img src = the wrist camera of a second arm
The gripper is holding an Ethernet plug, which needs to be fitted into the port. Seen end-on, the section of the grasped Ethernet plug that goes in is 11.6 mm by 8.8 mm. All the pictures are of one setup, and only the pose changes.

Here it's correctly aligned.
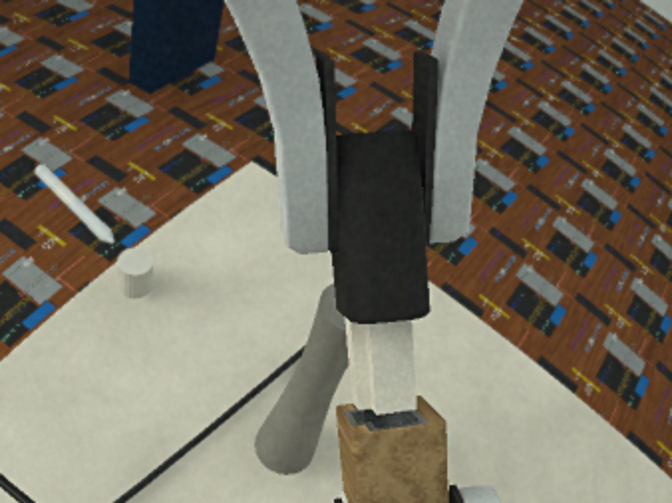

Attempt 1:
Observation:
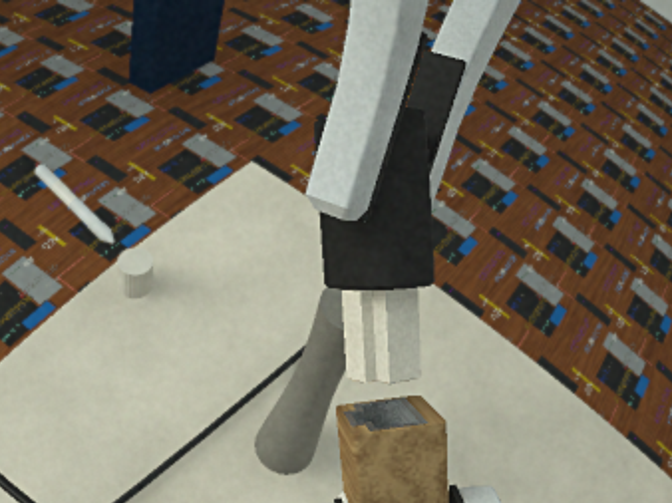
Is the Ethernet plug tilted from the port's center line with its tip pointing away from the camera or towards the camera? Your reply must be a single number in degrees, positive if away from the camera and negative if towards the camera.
-3
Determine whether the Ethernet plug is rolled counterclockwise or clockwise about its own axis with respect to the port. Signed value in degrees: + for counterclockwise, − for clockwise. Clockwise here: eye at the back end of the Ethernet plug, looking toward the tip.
25
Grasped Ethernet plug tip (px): (383, 376)
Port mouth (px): (388, 413)
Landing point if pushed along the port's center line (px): (385, 409)

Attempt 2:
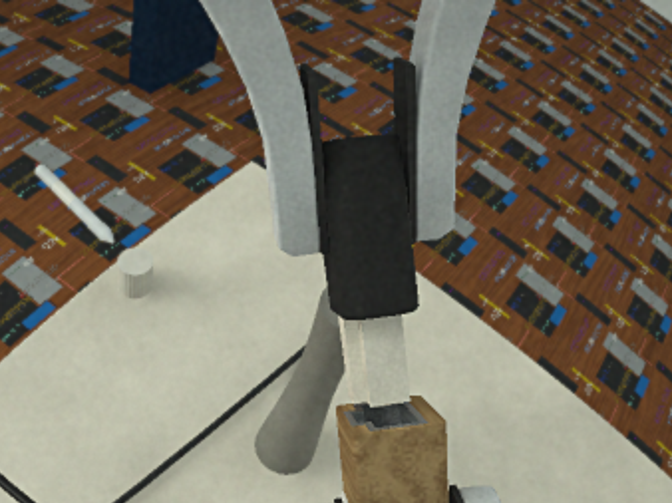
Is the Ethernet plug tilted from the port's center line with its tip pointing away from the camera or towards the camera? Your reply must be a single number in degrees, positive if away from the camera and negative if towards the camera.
-1
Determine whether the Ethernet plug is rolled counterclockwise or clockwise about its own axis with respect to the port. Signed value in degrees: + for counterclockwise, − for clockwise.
0
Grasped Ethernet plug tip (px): (382, 396)
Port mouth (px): (388, 413)
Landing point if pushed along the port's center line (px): (383, 406)

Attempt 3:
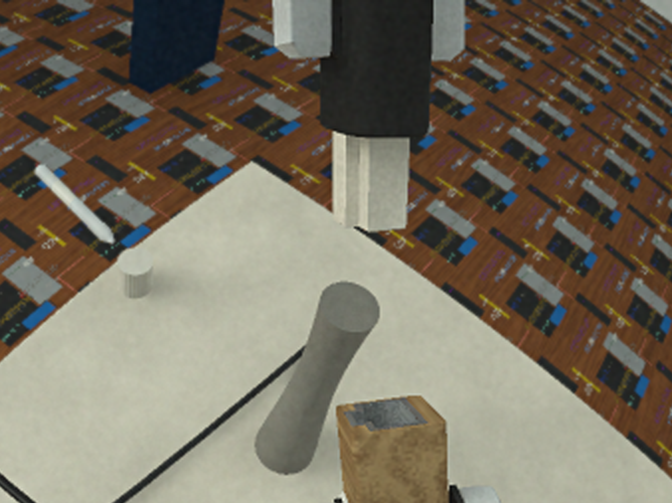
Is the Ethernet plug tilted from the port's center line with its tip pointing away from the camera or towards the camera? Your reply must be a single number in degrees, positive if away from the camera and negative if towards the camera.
13
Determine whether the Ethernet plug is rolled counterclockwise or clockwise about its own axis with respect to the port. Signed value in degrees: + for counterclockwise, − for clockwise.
13
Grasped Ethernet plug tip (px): (370, 221)
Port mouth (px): (388, 413)
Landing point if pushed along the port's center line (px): (384, 405)

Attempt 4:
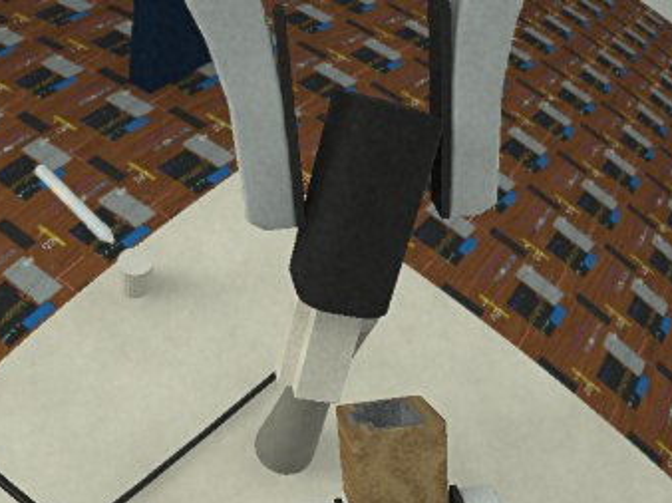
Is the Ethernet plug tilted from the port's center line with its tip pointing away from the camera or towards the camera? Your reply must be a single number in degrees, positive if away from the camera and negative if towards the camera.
12
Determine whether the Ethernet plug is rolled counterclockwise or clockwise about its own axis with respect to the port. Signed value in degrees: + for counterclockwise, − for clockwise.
1
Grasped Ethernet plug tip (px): (311, 382)
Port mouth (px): (388, 413)
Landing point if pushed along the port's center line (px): (316, 433)

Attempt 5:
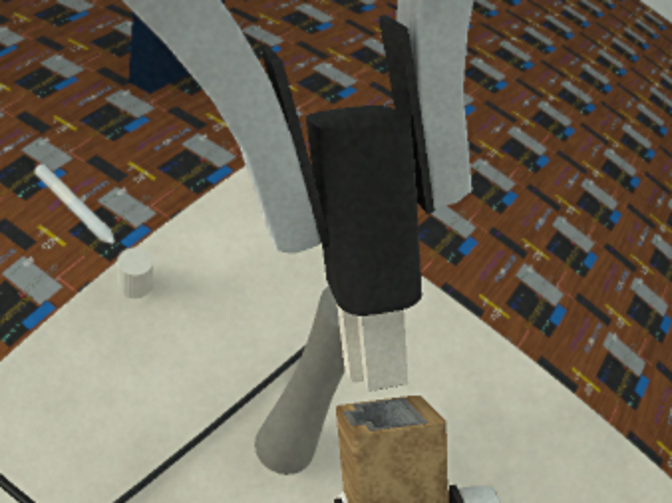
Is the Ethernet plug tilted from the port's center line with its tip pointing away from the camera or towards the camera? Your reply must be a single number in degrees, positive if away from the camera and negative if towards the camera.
17
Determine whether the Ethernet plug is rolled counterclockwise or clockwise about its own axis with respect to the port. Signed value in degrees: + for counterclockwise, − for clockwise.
0
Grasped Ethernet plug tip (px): (379, 371)
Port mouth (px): (388, 413)
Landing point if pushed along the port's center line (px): (382, 406)

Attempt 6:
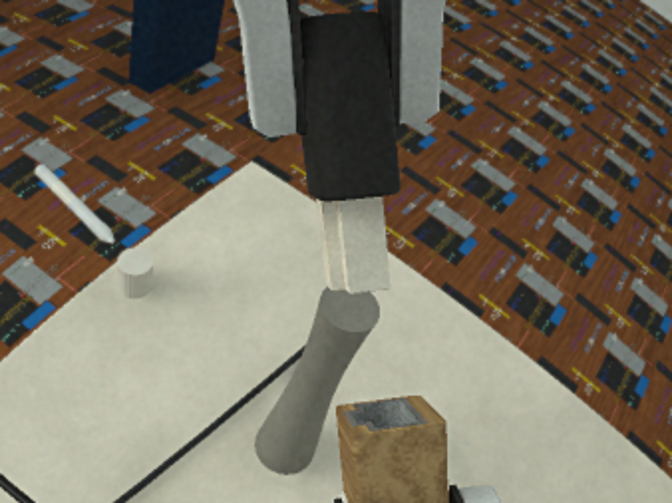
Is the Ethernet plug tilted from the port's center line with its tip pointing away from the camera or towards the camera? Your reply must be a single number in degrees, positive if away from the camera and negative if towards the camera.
6
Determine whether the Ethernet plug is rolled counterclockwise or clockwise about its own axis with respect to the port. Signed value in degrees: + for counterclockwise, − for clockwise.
0
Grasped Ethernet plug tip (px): (362, 284)
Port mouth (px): (388, 413)
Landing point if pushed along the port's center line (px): (371, 406)

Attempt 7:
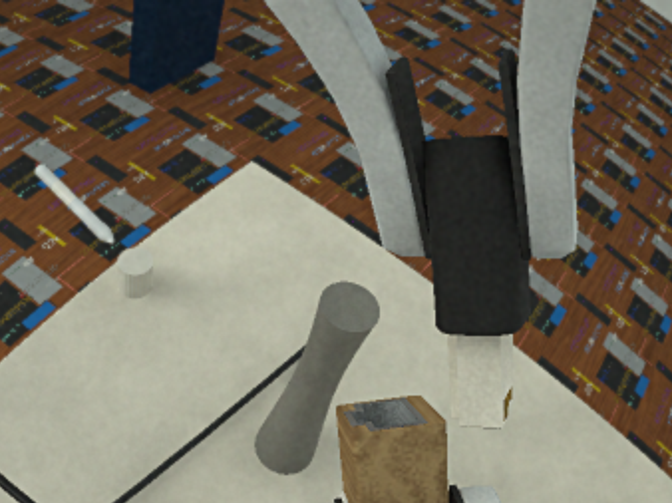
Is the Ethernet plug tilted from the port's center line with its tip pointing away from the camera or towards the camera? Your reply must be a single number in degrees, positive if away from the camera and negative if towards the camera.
1
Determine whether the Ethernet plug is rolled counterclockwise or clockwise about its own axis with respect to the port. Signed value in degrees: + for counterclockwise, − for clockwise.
-33
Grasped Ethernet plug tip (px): (488, 415)
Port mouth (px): (388, 413)
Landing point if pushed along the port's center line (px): (488, 417)
